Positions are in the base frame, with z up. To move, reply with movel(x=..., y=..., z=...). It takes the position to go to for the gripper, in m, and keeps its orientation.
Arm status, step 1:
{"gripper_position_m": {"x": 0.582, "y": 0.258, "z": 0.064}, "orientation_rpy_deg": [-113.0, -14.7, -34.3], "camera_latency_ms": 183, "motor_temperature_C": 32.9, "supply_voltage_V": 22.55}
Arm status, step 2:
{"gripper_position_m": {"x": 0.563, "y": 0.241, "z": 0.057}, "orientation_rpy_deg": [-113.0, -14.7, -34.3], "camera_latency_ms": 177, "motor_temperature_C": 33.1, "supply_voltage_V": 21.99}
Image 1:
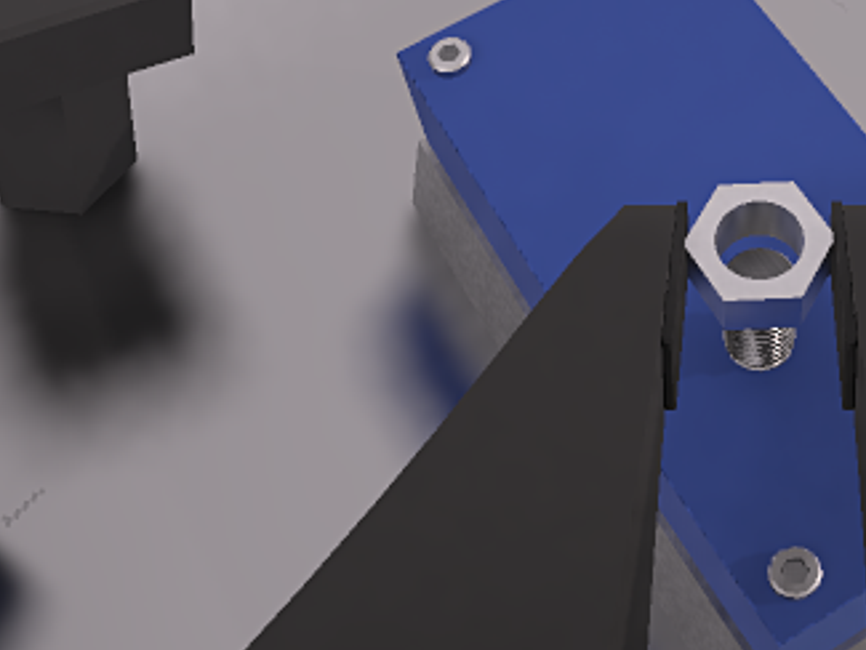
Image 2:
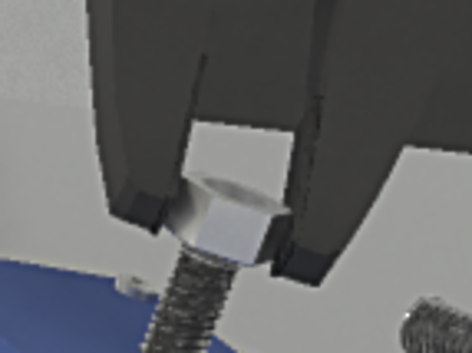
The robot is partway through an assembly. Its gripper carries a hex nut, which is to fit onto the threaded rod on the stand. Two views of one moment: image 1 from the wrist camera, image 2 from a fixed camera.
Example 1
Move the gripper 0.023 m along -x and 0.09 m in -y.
movel(x=0.540, y=0.151, z=0.057)
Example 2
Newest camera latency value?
177 ms
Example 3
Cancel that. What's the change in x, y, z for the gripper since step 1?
{"x": -0.019, "y": -0.017, "z": -0.007}
